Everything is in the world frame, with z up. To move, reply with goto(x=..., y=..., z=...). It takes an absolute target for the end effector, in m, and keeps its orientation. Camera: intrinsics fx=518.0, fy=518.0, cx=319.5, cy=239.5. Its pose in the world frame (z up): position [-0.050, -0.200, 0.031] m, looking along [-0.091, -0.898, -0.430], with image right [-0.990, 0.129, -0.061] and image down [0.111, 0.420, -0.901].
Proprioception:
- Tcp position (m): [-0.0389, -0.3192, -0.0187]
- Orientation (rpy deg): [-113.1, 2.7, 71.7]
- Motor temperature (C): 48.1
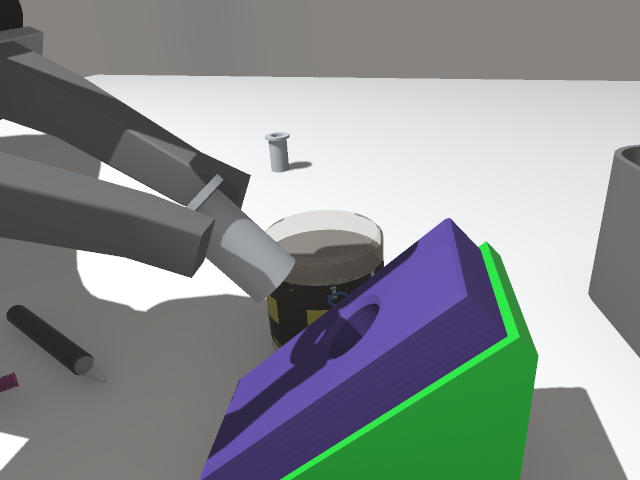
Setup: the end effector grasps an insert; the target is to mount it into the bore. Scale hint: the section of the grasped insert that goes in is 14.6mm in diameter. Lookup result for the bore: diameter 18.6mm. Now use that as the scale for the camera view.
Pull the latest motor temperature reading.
48.1 C
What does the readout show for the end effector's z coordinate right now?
-0.0187 m
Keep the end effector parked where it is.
goto(x=-0.0389, y=-0.3192, z=-0.0187)
